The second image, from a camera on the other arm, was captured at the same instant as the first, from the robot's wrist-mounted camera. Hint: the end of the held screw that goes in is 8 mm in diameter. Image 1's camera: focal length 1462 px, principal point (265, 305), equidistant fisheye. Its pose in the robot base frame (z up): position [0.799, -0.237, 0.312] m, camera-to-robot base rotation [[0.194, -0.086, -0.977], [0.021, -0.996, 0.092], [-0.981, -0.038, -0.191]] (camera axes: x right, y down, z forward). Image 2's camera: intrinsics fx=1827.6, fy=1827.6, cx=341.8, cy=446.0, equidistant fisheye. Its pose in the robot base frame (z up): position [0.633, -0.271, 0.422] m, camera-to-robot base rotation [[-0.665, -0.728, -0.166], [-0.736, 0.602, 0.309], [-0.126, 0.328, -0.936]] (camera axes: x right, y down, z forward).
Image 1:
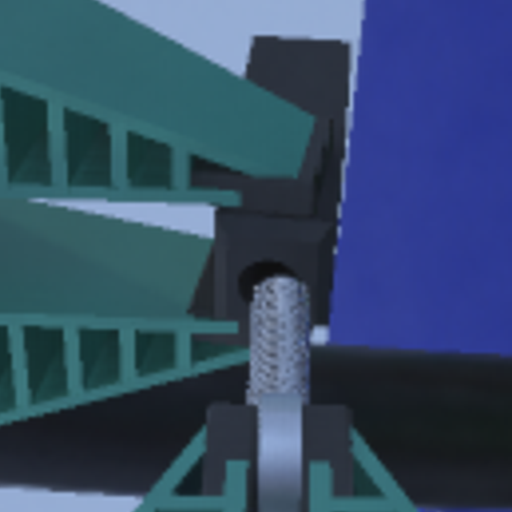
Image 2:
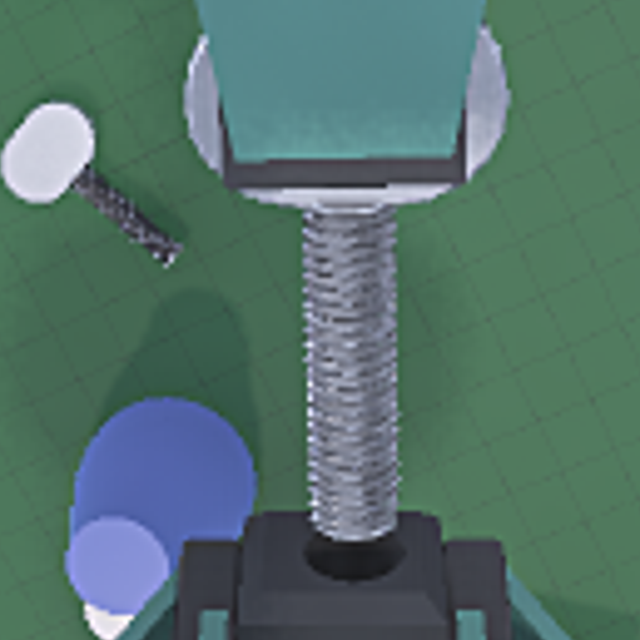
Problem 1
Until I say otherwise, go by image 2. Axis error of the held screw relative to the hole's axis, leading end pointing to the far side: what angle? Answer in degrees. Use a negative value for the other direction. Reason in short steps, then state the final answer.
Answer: Leading end at (354, 519)
30 mm back along its center line: (348, 205)
If it were straight, that would be at (356, 215)
The difference has a component of 11.0 px to the far side
At about 5.05 px/mm, that's 11.0 / 5.05 = 2.2 mm
Its rear end leans asin(2.2 / 30) = 4° that way, so its leading end points to the near side
Answer: -4
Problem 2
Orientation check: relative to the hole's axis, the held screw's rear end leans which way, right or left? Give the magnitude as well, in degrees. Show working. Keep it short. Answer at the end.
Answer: Leading end at (354, 519)
30 mm back along its center line: (348, 205)
If it were straight, that would be at (356, 215)
The difference has a component of 7.5 px left
At about 12.18 px/mm, that's 7.5 / 12.18 = 0.6 mm
Its rear end leans asin(0.6 / 30) = 1° that way, so its leading end points right
Answer: Left, 1°
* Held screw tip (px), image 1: (281, 297)
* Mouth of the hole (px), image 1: (269, 286)
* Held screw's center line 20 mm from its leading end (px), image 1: (279, 389)
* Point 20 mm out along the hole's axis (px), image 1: (255, 378)
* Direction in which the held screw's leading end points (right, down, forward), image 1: [0.02, -0.59, 0.81]
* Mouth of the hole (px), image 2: (353, 552)
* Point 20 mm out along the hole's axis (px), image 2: (354, 357)
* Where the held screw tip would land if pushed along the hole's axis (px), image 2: (354, 540)
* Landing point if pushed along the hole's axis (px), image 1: (282, 288)
